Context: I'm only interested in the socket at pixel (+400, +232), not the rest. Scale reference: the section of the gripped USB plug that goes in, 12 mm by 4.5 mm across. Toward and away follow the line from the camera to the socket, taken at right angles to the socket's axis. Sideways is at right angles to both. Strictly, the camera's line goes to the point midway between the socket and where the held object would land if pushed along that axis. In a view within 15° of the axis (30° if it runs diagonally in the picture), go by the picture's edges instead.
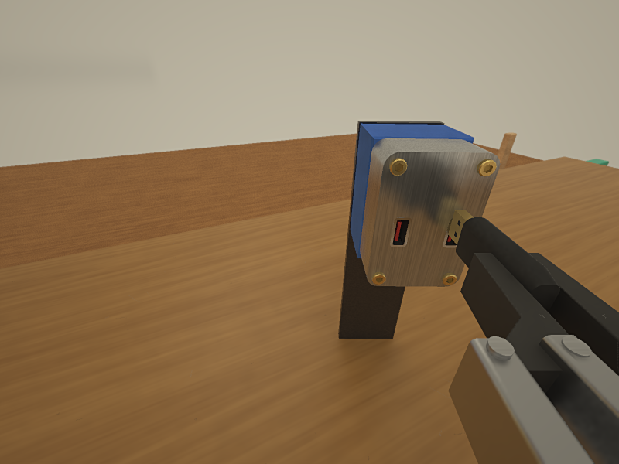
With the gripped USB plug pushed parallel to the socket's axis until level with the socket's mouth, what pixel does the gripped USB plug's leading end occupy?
(456, 222)
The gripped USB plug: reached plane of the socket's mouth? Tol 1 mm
yes
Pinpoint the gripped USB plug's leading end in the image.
(456, 222)
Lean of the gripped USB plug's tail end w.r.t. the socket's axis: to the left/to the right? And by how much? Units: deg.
right, 1°
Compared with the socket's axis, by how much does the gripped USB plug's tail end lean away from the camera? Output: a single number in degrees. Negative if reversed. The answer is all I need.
0
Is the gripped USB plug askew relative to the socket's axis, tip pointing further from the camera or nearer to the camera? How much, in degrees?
0°
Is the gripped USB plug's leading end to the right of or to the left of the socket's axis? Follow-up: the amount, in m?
right, 0.0207 m
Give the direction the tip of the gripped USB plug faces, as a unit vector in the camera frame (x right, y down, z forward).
[-0.01, -0.49, 0.87]
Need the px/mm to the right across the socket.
2.4
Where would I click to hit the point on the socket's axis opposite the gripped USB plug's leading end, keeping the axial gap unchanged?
(400, 233)
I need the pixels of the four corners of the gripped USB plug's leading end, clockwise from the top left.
(454, 209), (465, 209), (457, 234), (447, 234)
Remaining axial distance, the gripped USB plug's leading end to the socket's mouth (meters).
0.0002 m
